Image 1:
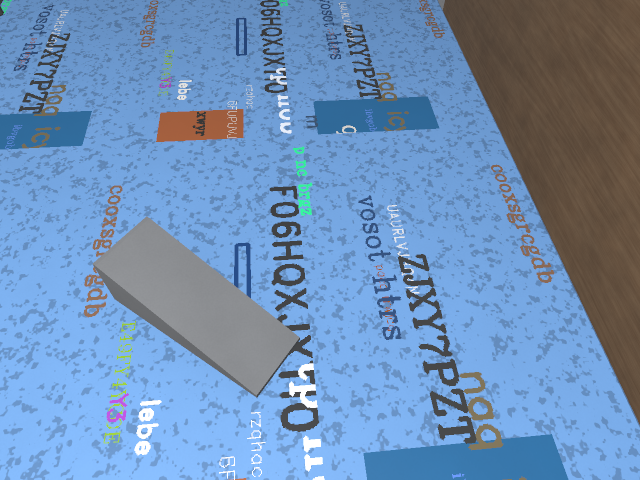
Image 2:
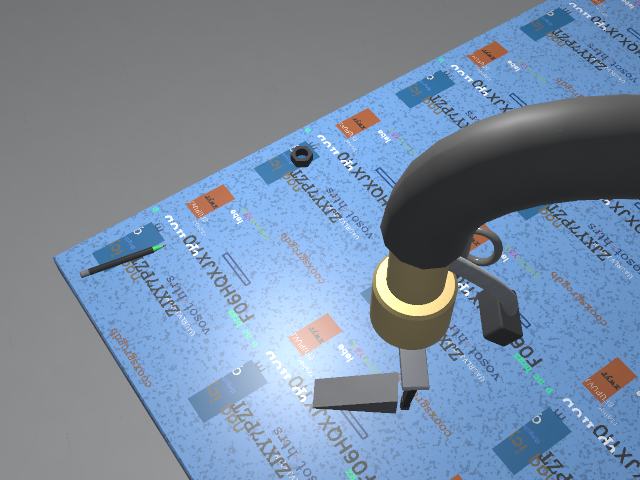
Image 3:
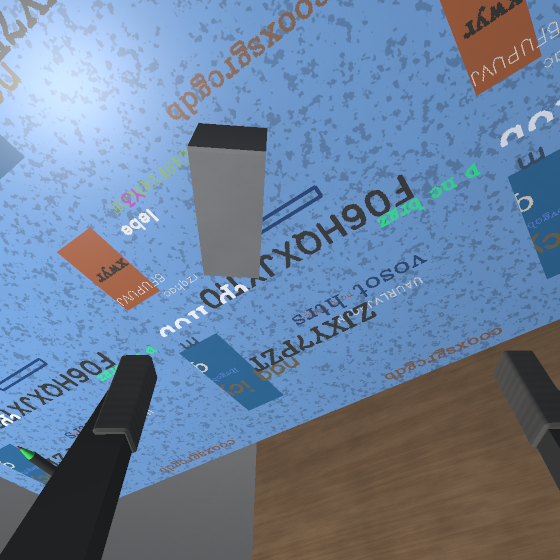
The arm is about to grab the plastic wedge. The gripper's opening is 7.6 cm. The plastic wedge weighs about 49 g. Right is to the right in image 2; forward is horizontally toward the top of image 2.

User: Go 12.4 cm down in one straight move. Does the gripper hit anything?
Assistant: Yes.
